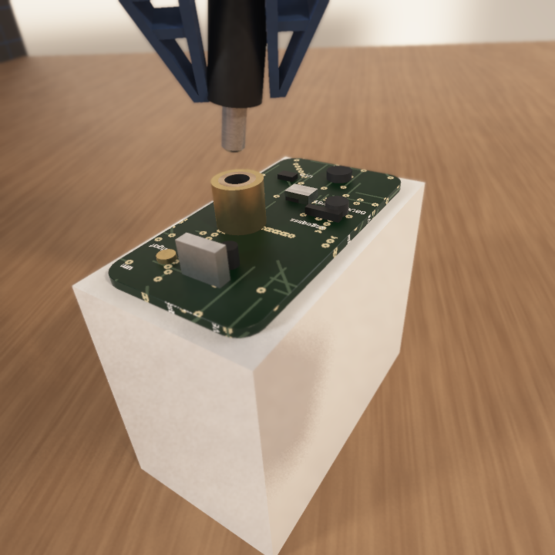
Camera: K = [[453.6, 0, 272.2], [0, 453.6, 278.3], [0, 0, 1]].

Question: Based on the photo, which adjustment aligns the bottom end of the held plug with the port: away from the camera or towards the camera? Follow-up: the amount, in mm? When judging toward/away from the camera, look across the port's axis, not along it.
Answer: away, 2.7 mm

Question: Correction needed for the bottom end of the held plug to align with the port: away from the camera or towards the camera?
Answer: away

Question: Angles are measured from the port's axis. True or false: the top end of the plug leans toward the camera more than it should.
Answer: True

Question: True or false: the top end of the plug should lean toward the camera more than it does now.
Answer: False

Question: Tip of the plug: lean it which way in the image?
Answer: Right

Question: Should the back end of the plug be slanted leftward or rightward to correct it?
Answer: It should be slanted leftward.

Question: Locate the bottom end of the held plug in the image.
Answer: (233, 149)

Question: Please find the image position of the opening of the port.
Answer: (237, 179)

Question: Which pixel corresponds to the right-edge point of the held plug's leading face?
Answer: (241, 149)

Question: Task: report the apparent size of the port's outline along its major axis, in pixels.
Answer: 26 px

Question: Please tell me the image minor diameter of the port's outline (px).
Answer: 10 px

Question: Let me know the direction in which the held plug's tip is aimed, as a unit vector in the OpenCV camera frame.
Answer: [-0.09, 0.80, 0.60]

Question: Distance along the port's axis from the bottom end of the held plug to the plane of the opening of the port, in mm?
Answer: 8.3 mm

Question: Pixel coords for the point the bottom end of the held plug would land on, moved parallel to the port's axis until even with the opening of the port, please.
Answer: (236, 183)
